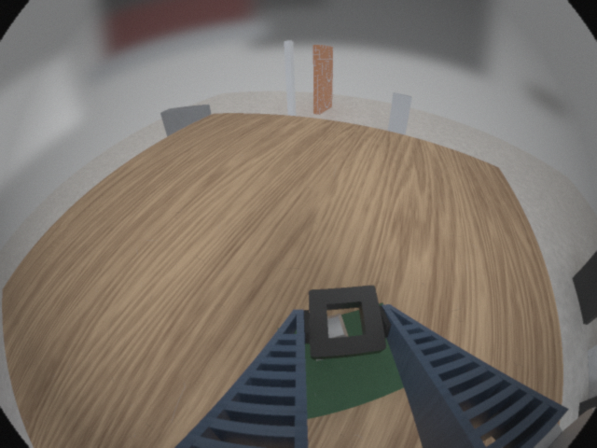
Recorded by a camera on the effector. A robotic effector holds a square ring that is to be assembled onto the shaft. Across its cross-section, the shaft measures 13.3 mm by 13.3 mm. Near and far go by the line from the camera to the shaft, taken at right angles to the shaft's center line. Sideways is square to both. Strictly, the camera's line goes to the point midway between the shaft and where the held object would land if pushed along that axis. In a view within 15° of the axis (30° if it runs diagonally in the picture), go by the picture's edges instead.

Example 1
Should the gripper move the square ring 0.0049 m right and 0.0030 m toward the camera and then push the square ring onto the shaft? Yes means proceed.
No. That move goes the wrong way. Tilt the square ring's tail end 2.5° away from the camera, pivoting on its bottom. Twist it 11.7° counterclockwise, as seen from its tail end. Move the square ring 0.0049 m left and 0.0030 m toward the camera. Then push it straight on.
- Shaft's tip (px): (331, 327)
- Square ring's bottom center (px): (344, 324)
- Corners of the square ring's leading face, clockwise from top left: (309, 296), (371, 291), (382, 352), (310, 359)
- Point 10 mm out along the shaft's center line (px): (333, 320)
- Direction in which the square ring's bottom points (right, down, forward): [0.08, 0.70, 0.71]
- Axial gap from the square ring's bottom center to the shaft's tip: 0.0012 m
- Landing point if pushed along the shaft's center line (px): (343, 325)
